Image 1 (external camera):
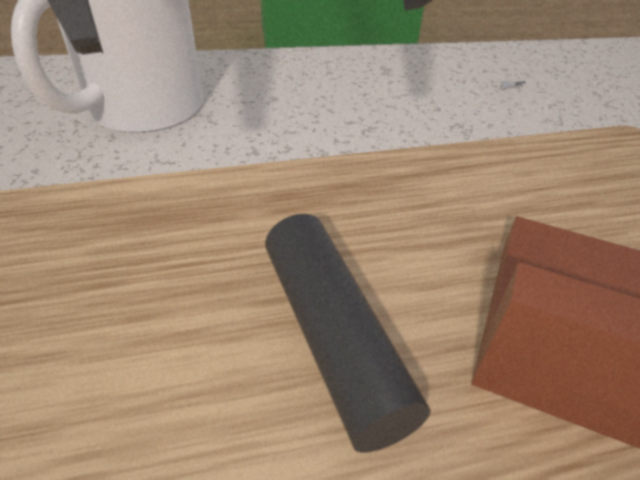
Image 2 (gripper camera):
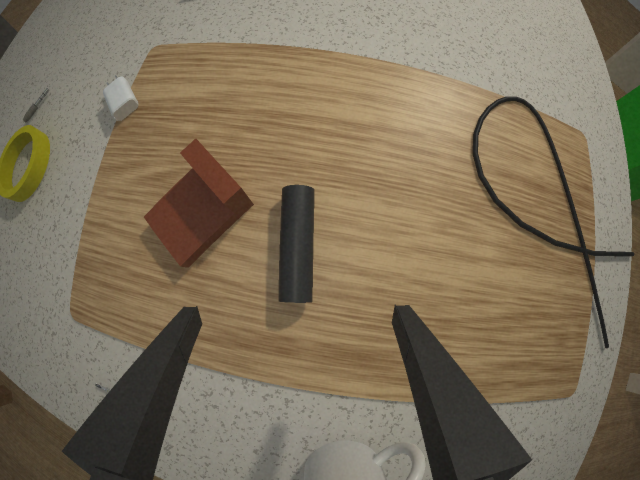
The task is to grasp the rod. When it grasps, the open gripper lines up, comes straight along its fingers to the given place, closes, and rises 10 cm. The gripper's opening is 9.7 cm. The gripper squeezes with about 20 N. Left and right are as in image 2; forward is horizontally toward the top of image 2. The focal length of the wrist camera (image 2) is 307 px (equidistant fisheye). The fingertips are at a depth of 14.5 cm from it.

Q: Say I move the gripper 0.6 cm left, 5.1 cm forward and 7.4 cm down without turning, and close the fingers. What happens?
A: It slips out of the fingers as they lift.

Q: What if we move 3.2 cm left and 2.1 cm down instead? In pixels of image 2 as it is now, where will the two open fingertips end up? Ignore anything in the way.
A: (164, 308) and (327, 311)

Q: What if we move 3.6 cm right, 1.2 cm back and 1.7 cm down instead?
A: (273, 337) and (444, 329)

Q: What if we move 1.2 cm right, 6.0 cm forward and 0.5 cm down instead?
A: (228, 200) and (409, 198)

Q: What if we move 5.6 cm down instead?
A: (229, 307) and (372, 305)
